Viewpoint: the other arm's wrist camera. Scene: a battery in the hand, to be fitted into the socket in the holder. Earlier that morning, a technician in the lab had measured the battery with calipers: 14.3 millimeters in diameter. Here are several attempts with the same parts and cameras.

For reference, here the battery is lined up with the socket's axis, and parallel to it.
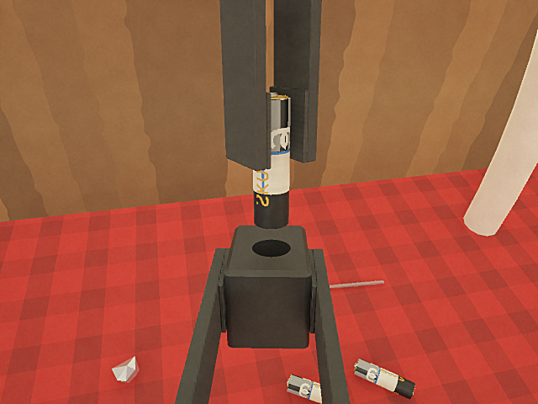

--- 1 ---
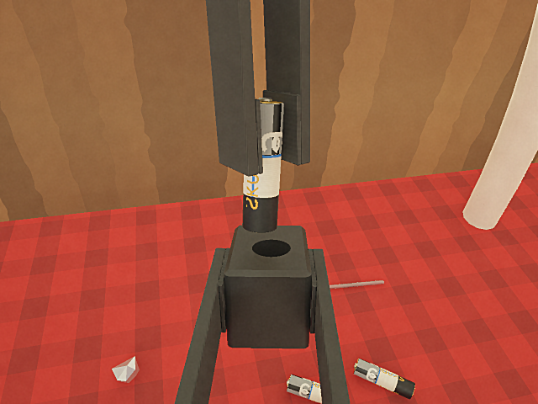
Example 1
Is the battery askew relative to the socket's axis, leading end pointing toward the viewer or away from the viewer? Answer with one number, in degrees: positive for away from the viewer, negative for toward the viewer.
-4
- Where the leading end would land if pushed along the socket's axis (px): [259, 248]

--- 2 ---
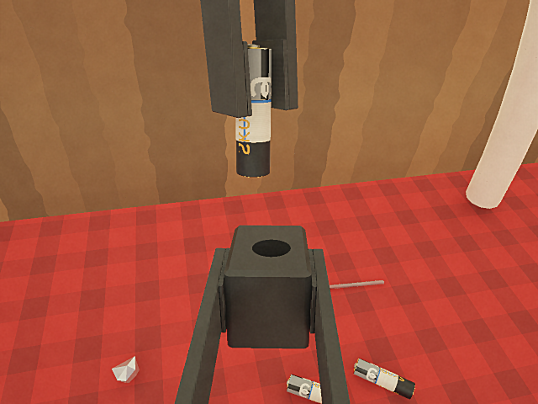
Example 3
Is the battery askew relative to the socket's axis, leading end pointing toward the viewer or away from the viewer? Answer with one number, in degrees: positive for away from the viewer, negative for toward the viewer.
-1
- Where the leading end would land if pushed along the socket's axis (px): [254, 233]

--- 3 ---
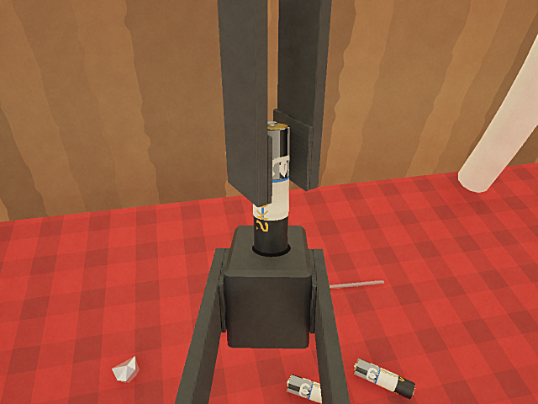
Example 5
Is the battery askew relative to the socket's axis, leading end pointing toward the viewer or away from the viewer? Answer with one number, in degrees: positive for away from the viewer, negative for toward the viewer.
0
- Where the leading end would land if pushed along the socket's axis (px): [270, 247]

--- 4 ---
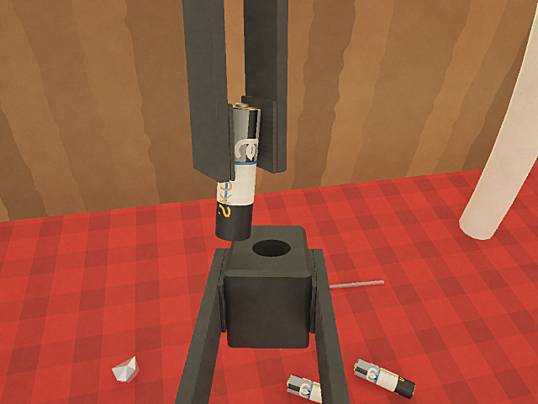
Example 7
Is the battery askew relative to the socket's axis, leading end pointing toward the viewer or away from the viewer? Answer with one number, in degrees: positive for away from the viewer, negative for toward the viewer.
-4
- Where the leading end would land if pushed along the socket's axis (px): [233, 253]

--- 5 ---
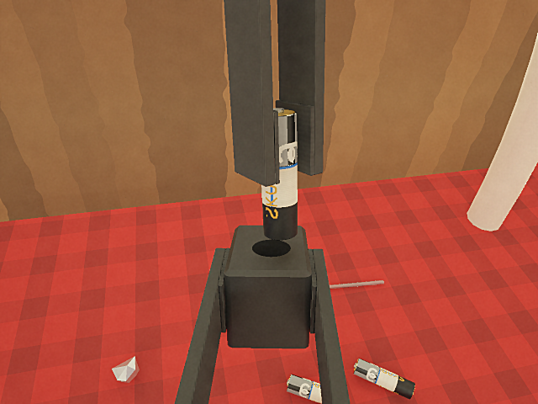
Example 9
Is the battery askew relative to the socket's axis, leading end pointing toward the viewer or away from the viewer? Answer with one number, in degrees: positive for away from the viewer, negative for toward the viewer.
1
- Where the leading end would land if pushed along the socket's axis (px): [280, 245]

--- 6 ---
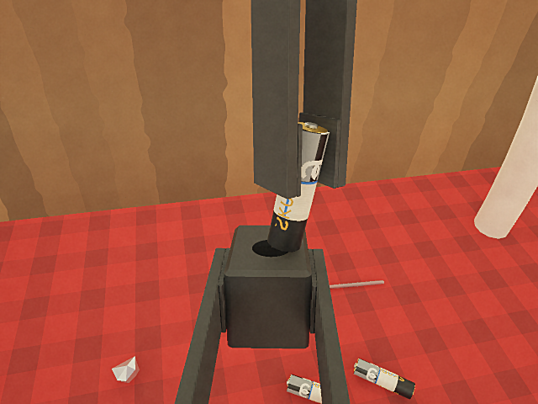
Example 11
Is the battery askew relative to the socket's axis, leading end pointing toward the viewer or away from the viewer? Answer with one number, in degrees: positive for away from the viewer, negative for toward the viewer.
3
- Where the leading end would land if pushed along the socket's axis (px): [283, 246]

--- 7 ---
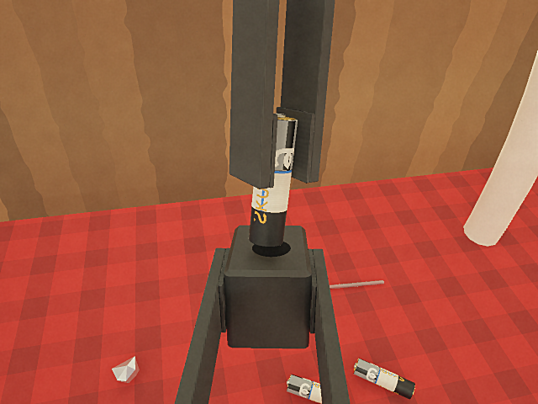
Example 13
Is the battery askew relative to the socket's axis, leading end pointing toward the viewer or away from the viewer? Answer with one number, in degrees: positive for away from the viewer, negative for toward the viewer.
-4
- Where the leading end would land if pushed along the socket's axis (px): [265, 249]
